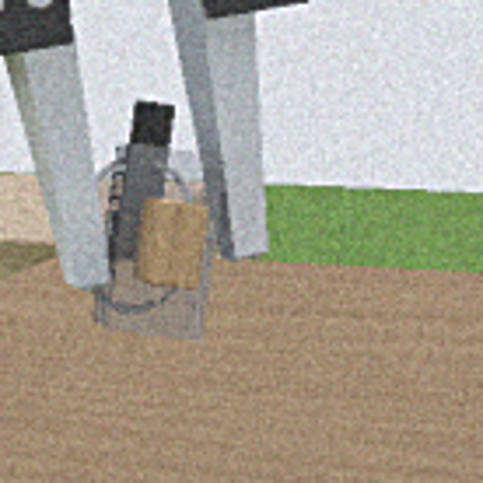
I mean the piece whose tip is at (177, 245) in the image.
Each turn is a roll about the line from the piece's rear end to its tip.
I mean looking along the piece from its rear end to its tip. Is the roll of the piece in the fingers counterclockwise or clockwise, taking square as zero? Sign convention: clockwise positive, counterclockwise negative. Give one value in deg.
-18.0
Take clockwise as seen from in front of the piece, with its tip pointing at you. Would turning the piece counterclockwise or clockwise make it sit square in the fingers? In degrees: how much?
counterclockwise, 18.0 deg
